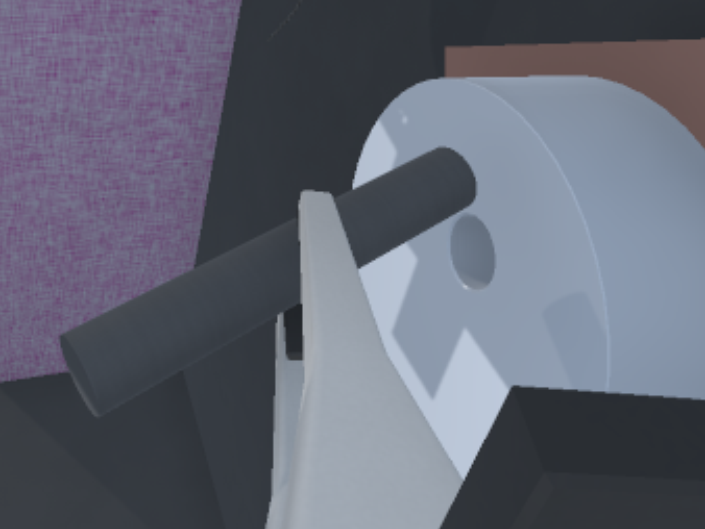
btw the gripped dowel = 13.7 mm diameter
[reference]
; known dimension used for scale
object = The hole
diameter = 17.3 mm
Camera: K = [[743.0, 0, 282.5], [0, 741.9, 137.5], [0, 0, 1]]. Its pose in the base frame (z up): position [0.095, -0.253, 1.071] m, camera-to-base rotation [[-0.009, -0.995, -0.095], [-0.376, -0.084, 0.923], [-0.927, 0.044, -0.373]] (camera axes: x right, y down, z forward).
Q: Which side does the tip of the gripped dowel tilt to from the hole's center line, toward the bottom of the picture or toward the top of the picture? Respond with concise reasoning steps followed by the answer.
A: Tip at [450, 177]
50 mm back along its center line: [253, 282]
If it were straight, that would be at [219, 195]
The difference has a component of 90.6 px toward the bottom of the picture
At about 5.65 px/mm, that's 90.6 / 5.65 = 16.0 mm
Its tail end leans asin(16.0 / 50) = 19° that way, so its tip points toward the top of the picture
Answer: Up
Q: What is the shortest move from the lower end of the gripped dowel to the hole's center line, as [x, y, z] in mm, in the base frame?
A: [-20.0, 11.8, 0.0]
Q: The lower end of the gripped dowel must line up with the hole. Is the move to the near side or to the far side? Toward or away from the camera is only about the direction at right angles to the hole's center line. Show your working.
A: Tip at [450, 177], hole at [469, 252]
Gap along the axis ≈ 13.7 mm
Pushed straight in, it lands at [504, 173]
Its miss has a component of 45.0 px to the near side
Scale that way ≈ 2.77 px/mm
Offset = 45.0 / 2.77 = 16.2 mm
Answer: Far side
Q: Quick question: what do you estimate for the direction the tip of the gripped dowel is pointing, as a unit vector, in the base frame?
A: [0.28, 0.18, -0.94]
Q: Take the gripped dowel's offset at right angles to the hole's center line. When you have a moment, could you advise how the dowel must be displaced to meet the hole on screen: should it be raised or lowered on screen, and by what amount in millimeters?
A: Lowered, 16.6 mm
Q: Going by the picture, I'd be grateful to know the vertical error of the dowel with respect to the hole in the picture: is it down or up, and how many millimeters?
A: Up, 16.6 mm
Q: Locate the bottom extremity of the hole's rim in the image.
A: [474, 290]
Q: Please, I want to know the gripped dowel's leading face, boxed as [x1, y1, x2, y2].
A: [426, 146, 476, 208]
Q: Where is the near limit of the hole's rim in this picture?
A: [493, 251]
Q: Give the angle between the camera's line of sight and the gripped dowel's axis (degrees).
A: 50
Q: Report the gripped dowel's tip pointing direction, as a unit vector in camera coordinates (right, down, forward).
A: [0.80, -0.34, 0.49]
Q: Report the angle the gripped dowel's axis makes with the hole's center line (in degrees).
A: 20
